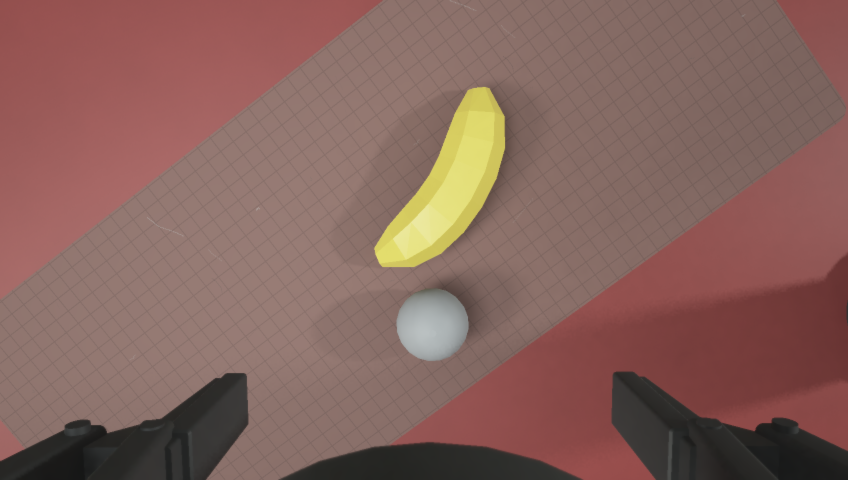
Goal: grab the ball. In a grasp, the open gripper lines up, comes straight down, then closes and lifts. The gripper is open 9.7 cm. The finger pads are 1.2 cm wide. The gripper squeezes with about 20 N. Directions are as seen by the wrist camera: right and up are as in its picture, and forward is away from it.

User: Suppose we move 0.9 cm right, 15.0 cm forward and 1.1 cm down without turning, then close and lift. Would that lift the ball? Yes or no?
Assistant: Yes
